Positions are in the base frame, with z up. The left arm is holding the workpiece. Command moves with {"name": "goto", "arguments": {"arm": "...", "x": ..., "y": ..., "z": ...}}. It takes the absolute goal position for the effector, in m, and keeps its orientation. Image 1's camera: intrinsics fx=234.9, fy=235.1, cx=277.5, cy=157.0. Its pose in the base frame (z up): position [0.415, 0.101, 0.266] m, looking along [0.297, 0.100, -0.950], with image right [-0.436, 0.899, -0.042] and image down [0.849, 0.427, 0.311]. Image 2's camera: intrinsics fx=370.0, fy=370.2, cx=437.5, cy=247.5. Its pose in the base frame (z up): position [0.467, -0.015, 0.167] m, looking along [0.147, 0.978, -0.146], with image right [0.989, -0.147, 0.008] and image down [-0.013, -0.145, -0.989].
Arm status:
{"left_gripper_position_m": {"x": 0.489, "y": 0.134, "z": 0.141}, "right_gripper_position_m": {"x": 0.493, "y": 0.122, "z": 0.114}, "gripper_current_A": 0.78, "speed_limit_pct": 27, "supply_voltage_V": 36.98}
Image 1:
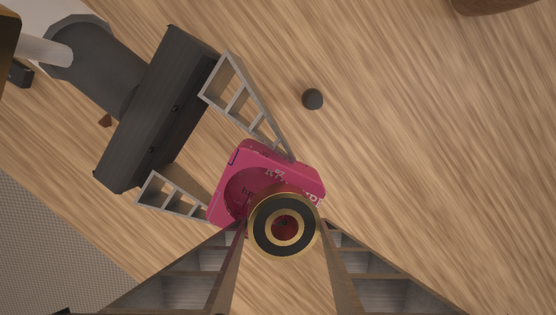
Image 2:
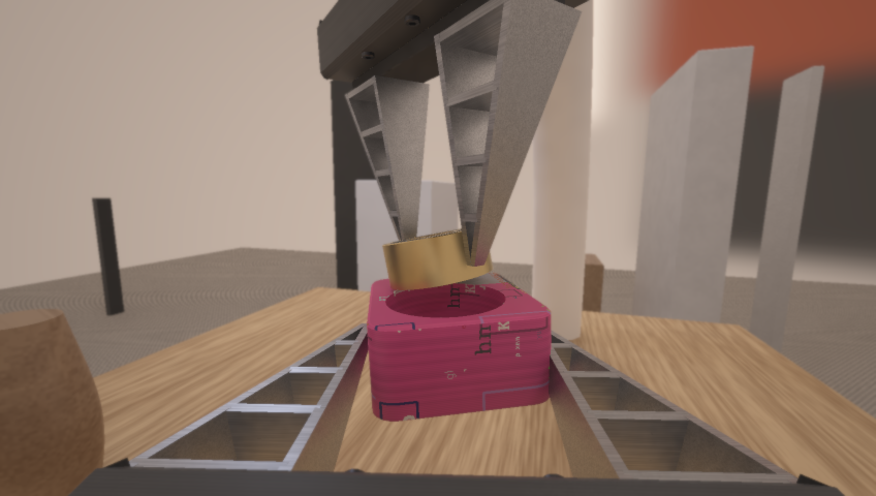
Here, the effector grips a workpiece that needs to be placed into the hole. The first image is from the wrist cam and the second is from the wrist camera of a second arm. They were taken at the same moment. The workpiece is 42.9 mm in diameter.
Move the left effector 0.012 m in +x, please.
{"name": "goto", "arguments": {"arm": "left", "x": 0.501, "y": 0.134, "z": 0.141}}

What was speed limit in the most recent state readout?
27%
